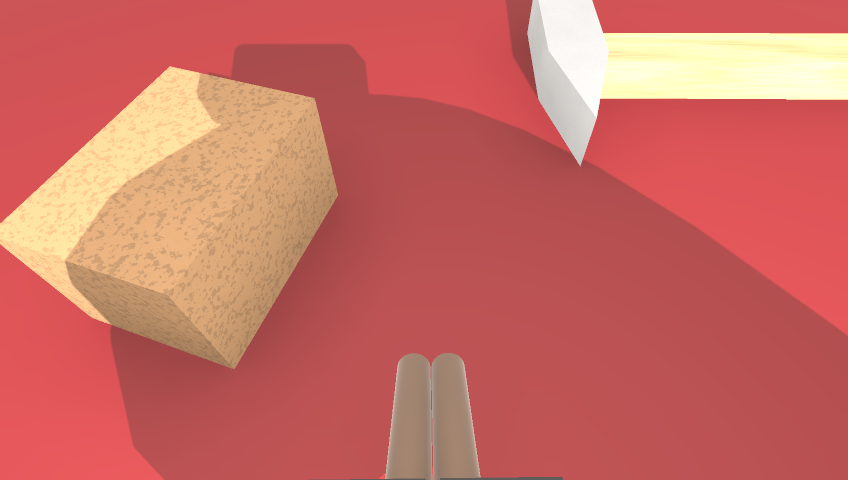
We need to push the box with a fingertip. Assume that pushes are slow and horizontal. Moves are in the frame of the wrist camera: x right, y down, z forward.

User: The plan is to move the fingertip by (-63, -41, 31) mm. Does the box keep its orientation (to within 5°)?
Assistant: Yes

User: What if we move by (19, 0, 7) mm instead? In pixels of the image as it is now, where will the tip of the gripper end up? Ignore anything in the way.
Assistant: (503, 368)
